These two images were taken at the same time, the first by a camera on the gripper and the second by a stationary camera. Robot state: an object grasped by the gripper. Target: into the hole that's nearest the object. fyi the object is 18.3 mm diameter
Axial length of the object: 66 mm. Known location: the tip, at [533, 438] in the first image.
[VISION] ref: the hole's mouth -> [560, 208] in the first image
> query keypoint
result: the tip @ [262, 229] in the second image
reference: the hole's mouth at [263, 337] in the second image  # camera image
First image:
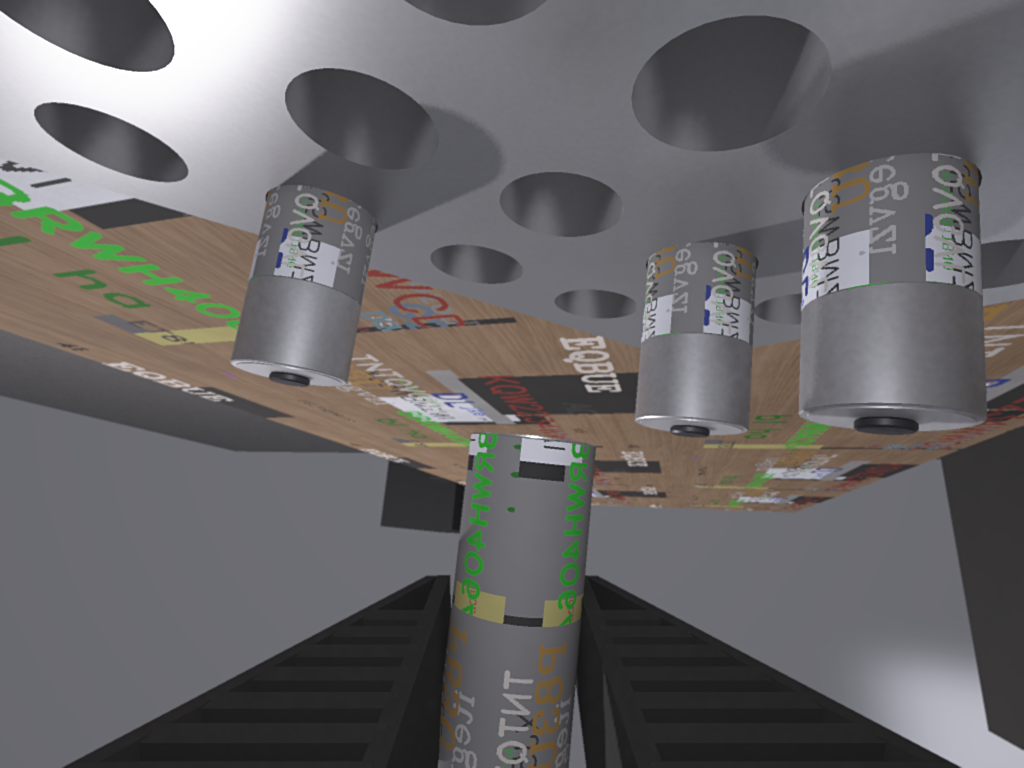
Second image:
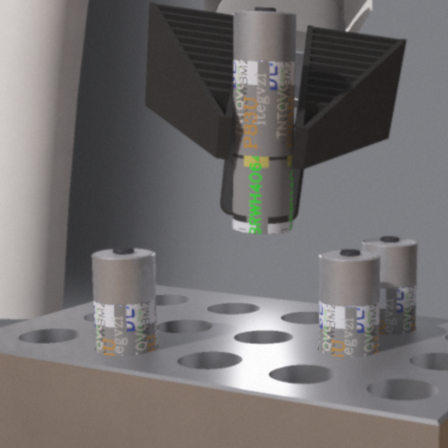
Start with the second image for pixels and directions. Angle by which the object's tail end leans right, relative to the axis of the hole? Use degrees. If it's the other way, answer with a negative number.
1
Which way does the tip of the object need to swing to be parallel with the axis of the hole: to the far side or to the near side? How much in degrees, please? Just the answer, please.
Near side, 3°
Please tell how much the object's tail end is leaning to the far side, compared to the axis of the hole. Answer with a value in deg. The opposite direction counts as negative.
-3
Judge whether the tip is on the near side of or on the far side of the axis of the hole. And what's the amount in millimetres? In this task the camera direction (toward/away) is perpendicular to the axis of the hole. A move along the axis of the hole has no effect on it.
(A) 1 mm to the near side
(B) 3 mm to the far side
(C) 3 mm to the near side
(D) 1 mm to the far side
C
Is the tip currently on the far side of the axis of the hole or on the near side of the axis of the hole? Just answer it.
Near side
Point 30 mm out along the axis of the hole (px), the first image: [538, 400]
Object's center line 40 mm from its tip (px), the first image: [504, 729]
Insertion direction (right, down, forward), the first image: [0.12, -0.98, 0.18]
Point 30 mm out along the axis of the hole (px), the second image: [262, 244]
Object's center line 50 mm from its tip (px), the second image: [264, 64]
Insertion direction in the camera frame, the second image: [-0.01, 0.98, 0.18]
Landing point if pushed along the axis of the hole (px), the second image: [263, 339]
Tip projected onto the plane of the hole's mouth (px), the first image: [559, 217]
